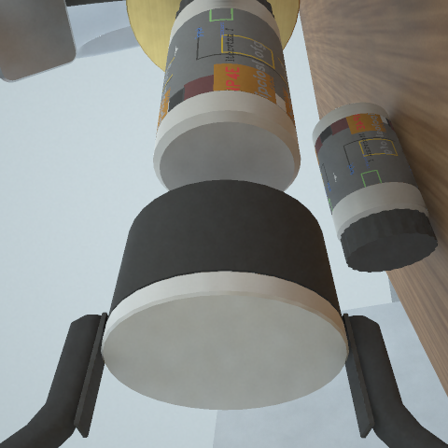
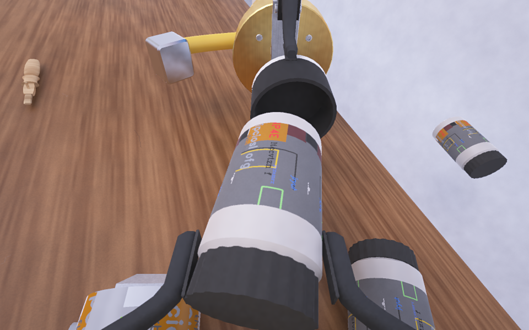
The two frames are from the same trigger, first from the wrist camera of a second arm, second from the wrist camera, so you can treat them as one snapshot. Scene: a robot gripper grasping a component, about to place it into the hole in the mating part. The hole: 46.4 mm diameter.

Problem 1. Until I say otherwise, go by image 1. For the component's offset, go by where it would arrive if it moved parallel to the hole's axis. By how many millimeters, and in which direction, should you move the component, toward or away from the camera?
8.8 mm away from the camera

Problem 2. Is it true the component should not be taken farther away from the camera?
No

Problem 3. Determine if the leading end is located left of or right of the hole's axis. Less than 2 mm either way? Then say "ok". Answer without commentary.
ok

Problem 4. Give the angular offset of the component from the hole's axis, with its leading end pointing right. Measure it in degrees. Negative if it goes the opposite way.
+1

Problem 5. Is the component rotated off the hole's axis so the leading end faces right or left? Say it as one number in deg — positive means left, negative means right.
-1

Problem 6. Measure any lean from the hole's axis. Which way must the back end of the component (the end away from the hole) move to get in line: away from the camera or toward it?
Away from the camera

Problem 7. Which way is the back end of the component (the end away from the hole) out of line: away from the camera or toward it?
Toward it

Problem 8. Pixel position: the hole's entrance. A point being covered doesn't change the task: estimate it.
[225, 253]

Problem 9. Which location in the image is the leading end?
[227, 172]

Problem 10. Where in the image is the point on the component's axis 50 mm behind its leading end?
[225, 68]

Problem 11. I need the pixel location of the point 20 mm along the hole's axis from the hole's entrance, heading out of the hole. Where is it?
[226, 200]

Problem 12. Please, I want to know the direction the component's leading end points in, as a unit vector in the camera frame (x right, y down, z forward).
[0.01, 0.78, -0.62]

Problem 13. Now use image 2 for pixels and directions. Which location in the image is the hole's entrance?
[293, 117]

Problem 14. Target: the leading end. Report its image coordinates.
[279, 143]

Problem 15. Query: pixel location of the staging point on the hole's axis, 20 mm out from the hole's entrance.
[296, 140]

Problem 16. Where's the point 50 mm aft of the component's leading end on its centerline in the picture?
[264, 230]

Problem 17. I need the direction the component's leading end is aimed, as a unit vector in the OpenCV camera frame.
[0.17, -0.70, 0.69]

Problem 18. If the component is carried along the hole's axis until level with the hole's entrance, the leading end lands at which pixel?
[278, 117]

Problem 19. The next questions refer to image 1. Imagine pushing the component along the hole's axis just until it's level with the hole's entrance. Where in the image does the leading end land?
[226, 230]
